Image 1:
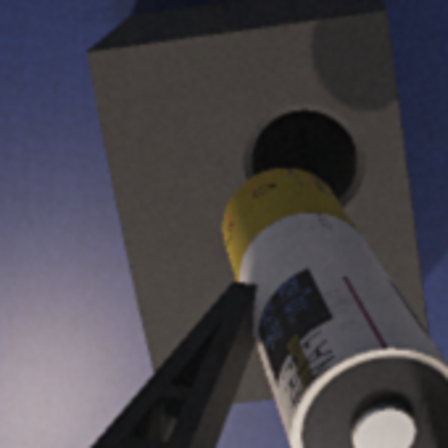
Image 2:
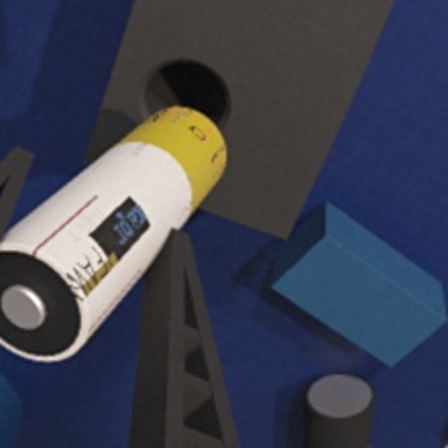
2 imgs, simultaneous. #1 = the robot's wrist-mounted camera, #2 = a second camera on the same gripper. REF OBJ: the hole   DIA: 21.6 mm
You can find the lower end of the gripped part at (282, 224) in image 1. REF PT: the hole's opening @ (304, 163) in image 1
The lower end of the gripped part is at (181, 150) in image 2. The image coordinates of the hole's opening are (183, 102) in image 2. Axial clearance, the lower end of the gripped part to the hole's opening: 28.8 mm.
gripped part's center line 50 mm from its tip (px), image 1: (344, 352)
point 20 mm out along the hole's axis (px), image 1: (303, 194)
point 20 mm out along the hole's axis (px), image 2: (169, 135)
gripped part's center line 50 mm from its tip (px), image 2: (83, 249)
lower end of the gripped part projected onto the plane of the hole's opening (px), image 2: (201, 101)
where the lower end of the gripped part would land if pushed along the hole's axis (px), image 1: (286, 176)
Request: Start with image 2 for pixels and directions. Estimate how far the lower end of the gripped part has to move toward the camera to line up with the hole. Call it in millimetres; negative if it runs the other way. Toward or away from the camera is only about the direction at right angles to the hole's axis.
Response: -2.3
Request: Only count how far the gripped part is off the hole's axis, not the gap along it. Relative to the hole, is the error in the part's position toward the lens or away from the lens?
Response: Toward the lens
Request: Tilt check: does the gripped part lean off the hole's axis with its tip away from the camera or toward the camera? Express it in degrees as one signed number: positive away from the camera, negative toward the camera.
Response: 2
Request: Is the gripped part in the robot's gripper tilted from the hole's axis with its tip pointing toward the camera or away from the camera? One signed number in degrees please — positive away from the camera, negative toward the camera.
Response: 2
